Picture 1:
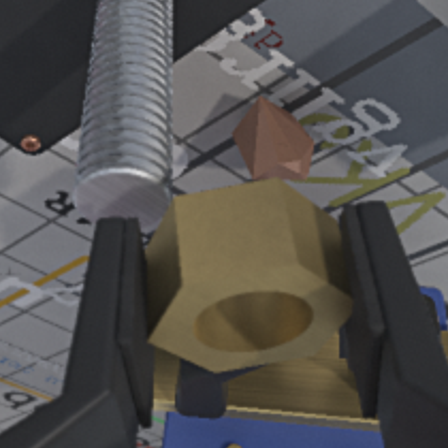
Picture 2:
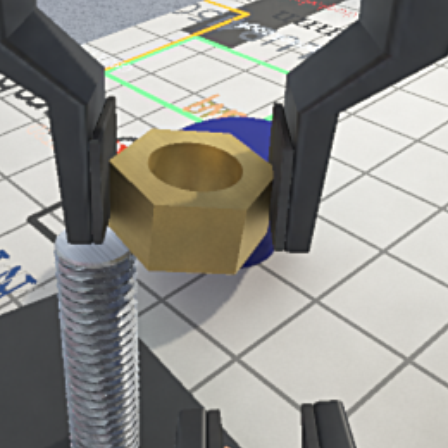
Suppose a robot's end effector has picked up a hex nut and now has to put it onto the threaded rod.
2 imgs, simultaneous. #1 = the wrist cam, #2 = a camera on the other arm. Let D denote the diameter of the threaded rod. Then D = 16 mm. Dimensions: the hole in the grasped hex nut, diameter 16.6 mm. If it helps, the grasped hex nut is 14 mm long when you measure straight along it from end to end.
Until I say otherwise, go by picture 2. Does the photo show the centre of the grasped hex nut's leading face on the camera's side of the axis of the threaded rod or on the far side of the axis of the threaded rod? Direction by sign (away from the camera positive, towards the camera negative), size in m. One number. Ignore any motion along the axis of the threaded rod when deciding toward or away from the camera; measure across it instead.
-0.005
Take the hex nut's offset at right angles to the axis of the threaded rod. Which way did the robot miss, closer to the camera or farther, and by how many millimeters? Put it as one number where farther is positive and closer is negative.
-5 mm
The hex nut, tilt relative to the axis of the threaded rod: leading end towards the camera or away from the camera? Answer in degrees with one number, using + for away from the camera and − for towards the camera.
2
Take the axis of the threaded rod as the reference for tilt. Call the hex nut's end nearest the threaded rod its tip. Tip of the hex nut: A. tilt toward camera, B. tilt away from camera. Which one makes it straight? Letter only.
A
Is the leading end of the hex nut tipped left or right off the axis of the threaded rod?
Left
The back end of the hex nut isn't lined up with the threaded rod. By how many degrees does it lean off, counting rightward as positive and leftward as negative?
+4°
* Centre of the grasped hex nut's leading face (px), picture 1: (238, 235)
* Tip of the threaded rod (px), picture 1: (122, 202)
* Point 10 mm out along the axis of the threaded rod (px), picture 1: (118, 259)
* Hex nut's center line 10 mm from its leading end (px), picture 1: (249, 298)
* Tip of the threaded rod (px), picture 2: (95, 240)
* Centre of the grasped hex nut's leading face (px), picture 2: (187, 229)
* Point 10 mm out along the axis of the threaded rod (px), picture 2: (92, 195)
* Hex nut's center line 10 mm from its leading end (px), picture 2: (193, 183)
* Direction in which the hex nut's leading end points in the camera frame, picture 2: [-0.11, 0.83, 0.55]
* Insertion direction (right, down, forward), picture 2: [-0.03, 0.85, 0.52]
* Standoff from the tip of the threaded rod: 0.005 m
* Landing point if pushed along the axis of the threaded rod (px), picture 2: (186, 253)
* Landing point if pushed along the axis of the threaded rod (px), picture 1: (236, 206)
